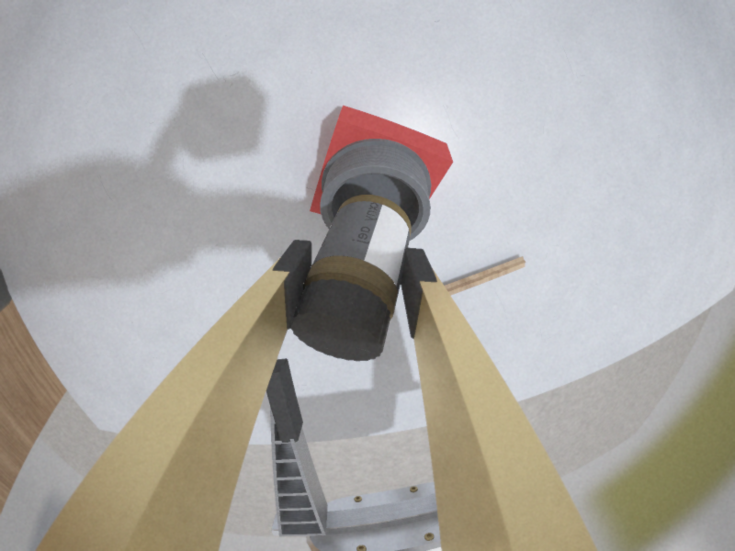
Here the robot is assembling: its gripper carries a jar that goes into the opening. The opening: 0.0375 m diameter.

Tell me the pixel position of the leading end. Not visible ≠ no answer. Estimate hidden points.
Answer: (374, 222)
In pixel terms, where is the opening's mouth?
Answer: (375, 212)
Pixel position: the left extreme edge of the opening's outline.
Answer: (331, 211)
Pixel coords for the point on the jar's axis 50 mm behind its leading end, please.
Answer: (339, 326)
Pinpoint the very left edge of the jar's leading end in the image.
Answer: (342, 217)
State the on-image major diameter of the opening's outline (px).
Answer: 88 px
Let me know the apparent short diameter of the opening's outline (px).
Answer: 66 px
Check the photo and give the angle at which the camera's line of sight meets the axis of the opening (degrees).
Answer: 41°
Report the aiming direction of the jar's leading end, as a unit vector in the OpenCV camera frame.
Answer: [0.23, -0.75, 0.62]
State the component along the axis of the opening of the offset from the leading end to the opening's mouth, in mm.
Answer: 4.4 mm
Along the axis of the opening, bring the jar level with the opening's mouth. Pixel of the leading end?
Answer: (374, 215)
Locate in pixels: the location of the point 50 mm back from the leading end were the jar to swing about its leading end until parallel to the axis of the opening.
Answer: (369, 332)
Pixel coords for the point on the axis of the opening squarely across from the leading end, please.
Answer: (374, 219)
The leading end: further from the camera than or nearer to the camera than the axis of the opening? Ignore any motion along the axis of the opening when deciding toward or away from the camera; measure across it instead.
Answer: further
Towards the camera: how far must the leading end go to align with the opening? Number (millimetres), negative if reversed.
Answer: 1.5
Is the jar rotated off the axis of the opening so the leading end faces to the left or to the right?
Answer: right
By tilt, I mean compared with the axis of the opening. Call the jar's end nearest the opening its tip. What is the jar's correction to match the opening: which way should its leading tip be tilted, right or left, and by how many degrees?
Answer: Left, 11 degrees
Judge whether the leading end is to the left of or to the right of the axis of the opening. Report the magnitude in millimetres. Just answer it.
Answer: left, 0.2 mm
